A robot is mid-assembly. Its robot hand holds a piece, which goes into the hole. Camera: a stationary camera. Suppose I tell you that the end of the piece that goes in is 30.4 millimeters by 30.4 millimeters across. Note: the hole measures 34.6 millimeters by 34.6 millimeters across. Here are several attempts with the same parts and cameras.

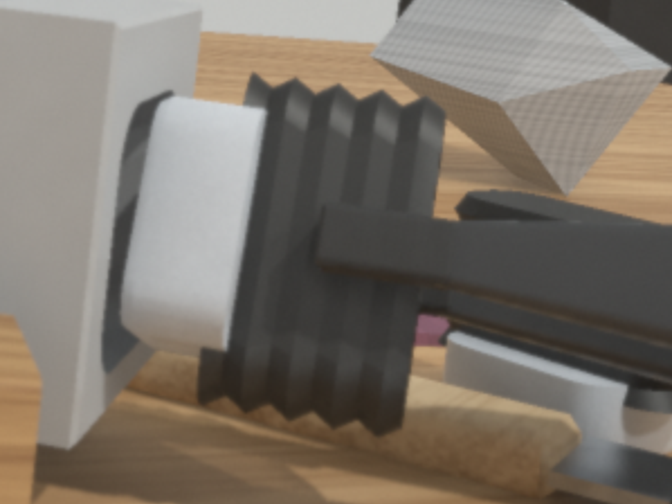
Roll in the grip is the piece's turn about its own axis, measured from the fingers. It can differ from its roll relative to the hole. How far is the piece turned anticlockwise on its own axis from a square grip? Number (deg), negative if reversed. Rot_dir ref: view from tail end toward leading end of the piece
0.0

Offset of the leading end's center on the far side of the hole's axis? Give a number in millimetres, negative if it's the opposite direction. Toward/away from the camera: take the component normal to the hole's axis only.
+1
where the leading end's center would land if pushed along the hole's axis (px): (142, 223)
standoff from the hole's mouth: 2 mm

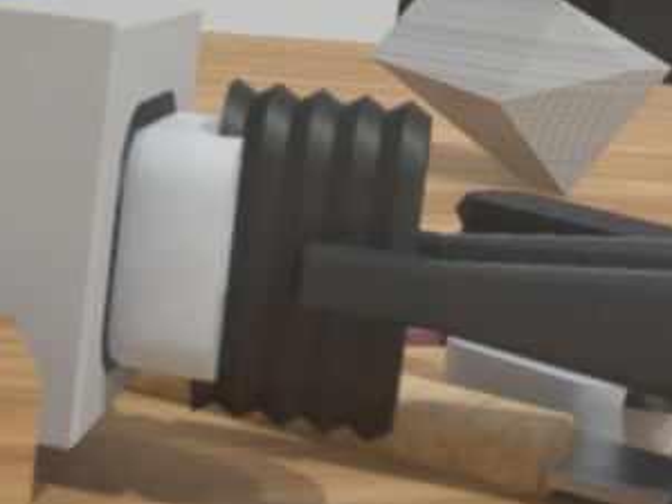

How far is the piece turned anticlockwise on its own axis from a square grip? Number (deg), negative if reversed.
+2.8

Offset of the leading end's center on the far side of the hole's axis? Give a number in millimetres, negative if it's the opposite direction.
0
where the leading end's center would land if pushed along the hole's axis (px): (140, 232)
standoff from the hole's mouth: 0 mm

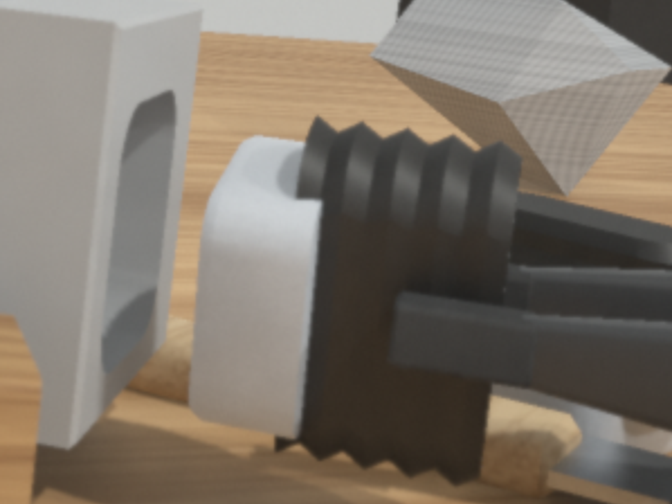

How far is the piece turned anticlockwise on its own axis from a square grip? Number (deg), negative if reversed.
+12.9

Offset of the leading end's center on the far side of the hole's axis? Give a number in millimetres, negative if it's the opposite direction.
-4
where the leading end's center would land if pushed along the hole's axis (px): (130, 258)
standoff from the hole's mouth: 12 mm

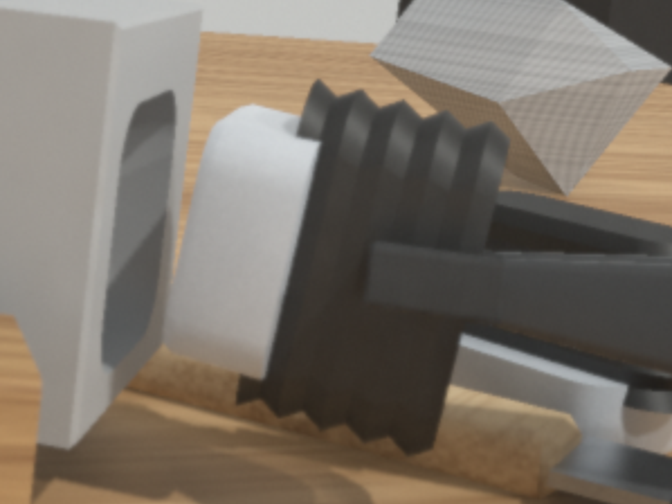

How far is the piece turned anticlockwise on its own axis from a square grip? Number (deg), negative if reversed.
+9.6

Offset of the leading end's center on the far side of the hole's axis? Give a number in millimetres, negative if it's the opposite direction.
+1
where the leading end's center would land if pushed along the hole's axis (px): (145, 212)
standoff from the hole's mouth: 8 mm

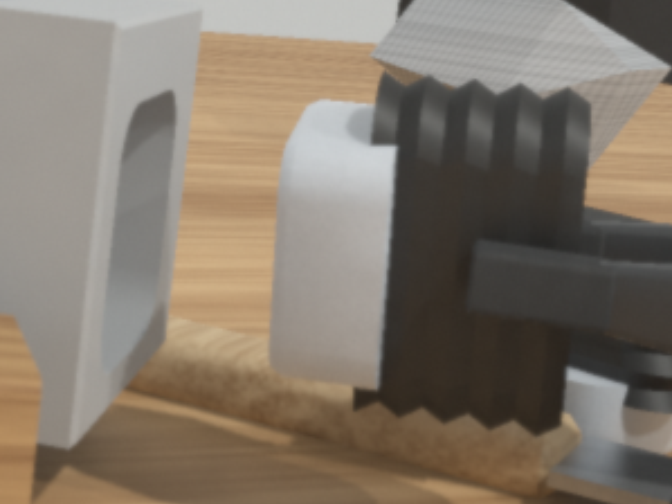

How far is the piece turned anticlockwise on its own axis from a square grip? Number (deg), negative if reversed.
+8.9

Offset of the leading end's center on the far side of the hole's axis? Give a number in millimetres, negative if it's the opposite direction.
-1
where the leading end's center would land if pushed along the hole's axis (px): (142, 209)
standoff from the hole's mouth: 20 mm
